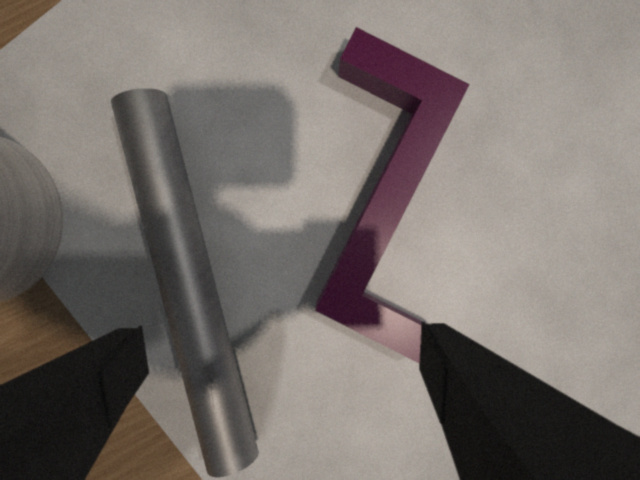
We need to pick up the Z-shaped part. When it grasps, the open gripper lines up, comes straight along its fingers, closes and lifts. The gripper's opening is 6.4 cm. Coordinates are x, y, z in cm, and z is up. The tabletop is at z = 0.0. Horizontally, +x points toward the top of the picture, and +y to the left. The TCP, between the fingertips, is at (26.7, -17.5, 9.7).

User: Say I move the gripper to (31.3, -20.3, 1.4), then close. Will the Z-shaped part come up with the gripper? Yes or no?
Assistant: Yes

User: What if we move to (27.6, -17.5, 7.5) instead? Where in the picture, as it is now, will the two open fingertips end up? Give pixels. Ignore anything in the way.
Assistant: (177, 295) and (402, 291)

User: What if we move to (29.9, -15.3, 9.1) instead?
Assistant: (68, 213) and (327, 208)

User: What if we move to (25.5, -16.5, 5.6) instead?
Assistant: (169, 349) and (361, 346)

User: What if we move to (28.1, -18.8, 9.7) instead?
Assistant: (205, 290) and (480, 285)

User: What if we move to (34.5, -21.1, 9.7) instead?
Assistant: (302, 12) and (583, 6)
